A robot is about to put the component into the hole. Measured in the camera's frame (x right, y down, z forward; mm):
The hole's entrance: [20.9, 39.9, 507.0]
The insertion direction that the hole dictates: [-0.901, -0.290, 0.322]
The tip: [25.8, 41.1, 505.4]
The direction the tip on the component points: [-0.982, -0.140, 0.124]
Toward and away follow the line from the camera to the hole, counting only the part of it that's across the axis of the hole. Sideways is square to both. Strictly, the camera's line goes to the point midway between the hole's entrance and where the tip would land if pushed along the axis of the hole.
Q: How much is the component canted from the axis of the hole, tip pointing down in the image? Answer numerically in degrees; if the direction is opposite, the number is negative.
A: 10
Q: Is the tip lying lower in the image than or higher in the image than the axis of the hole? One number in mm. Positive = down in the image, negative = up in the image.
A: 0
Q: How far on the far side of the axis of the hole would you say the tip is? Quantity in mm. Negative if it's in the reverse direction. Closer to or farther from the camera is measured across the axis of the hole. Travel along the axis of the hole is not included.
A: 0
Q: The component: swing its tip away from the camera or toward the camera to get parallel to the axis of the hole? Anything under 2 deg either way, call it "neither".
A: away
